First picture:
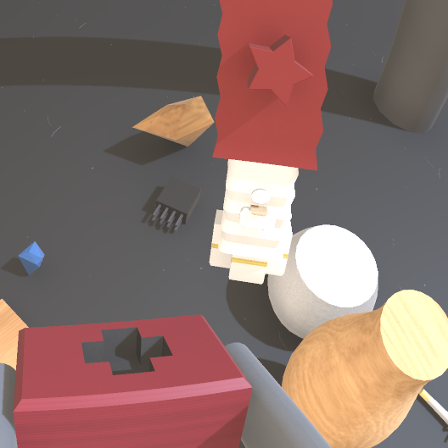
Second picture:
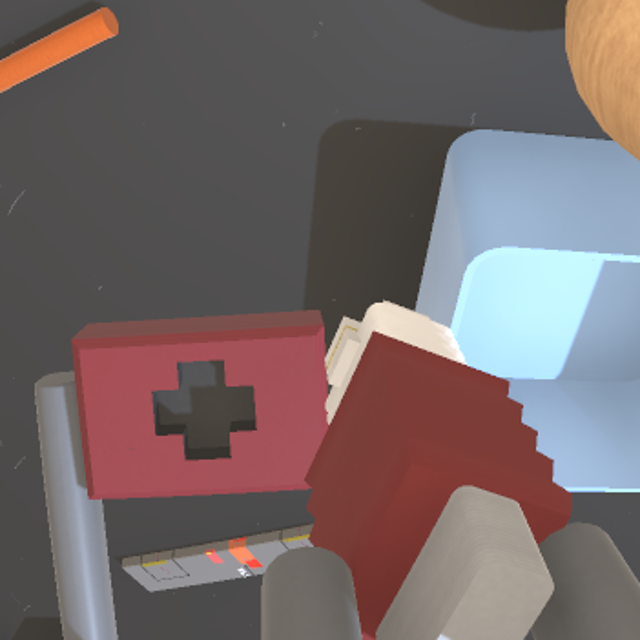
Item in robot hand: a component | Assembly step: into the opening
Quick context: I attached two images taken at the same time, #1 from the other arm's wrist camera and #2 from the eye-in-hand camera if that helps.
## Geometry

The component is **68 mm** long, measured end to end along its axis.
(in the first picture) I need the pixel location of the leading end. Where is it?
[246, 262]

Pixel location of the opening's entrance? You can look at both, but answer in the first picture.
[126, 349]

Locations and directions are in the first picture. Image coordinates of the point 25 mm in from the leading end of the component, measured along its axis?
[263, 146]

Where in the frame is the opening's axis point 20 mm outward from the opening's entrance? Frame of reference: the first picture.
[127, 248]

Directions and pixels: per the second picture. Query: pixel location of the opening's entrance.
[204, 410]

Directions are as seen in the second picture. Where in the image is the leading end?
[383, 354]

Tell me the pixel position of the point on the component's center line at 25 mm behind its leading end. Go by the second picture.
[406, 431]

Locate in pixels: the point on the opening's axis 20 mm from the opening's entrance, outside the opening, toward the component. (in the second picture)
[194, 448]

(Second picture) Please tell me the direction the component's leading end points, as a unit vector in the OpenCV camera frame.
[0.00, -0.30, 0.95]

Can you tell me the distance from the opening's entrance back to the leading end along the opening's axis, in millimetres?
11.5

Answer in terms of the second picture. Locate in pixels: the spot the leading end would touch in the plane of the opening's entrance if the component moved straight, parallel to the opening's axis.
[375, 339]

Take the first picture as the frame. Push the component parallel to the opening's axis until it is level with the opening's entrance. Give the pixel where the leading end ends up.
[241, 312]

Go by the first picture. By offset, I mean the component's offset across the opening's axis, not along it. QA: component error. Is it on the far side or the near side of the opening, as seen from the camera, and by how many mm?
Far side, 18.5 mm

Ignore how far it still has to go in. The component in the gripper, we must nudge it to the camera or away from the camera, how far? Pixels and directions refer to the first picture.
To the camera, 18.5 mm.

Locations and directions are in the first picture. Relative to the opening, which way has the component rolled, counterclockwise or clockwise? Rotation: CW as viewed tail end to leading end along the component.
clockwise

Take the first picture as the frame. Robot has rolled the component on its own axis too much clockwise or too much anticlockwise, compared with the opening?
clockwise

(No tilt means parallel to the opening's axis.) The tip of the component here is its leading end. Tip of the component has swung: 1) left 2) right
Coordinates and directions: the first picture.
1

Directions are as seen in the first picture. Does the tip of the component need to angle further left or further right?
Further right

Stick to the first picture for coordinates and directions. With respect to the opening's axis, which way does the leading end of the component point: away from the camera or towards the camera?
away

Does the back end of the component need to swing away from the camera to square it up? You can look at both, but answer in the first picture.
Yes

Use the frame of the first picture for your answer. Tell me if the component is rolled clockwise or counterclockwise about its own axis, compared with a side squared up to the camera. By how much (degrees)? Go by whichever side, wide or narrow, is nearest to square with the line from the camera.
4° counterclockwise
